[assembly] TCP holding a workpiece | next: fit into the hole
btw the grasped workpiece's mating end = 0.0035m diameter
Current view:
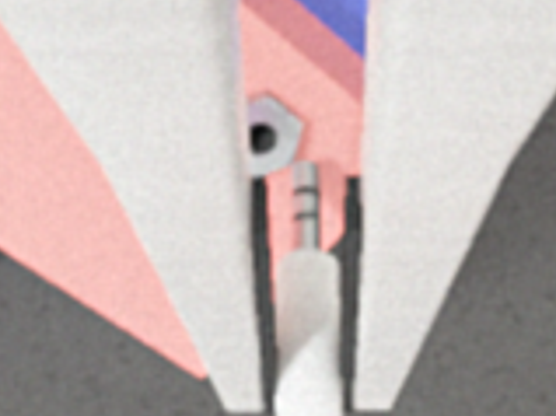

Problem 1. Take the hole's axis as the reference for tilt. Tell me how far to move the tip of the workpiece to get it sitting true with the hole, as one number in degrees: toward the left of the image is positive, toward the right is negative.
16°
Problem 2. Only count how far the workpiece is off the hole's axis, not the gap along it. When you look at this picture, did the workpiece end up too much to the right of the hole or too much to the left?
right
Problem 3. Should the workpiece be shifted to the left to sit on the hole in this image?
Yes
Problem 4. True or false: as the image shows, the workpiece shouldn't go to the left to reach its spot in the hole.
False
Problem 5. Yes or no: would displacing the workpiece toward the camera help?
Yes
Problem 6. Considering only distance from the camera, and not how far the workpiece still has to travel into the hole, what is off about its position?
It is too far from the camera
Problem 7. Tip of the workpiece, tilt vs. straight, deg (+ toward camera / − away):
25°
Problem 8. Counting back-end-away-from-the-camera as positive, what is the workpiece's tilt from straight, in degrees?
25 degrees
